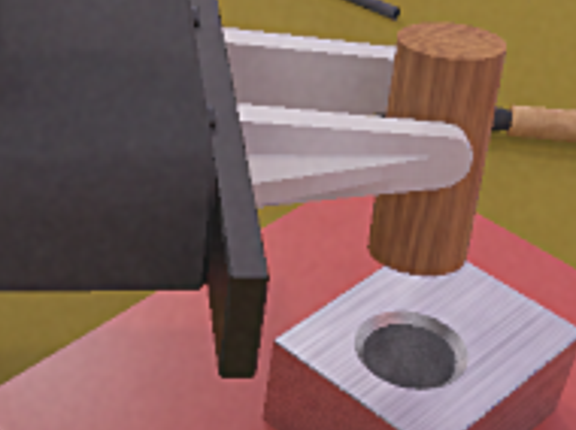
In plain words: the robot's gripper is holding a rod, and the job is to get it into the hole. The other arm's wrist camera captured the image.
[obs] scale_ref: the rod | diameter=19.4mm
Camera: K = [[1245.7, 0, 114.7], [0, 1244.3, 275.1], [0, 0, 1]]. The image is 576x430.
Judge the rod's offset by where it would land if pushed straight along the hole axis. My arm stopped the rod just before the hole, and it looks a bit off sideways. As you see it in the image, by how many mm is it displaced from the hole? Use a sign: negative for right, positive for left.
+3.3 mm
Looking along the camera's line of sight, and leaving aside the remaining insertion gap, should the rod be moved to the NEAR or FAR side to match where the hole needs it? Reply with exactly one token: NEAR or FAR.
FAR
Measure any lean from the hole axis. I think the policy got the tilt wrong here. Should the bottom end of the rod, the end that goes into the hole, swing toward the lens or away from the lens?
away
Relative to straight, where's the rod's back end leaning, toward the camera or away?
It's leaning away from the camera.
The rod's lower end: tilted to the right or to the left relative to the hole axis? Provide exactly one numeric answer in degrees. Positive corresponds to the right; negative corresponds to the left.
3
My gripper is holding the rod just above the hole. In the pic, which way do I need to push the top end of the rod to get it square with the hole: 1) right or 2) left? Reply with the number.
1
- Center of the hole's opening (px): (410, 349)
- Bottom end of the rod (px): (416, 251)
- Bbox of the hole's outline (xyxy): [363, 317, 458, 383]
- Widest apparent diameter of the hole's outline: 97 px
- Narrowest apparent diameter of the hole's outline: 63 px
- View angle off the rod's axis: 62 degrees
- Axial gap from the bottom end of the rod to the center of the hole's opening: 27.5 mm
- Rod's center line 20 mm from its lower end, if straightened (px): (435, 170)
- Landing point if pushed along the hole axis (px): (393, 350)
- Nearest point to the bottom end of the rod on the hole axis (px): (434, 250)
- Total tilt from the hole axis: 11 degrees
